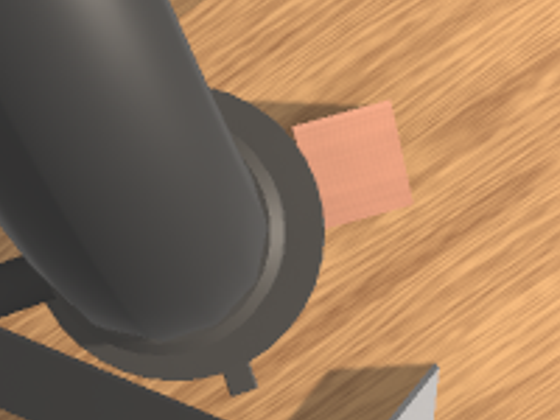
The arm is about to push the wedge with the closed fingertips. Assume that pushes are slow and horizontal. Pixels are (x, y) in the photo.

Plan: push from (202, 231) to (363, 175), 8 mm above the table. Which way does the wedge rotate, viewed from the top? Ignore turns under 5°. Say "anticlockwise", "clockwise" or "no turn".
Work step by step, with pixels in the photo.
In the photo, it goes mostly right.
The center of mass is at (350, 152).
The push's line passes below the center of mass.
Pushing right, below the center of mass, turns it counterclockwise.
Answer: anticlockwise
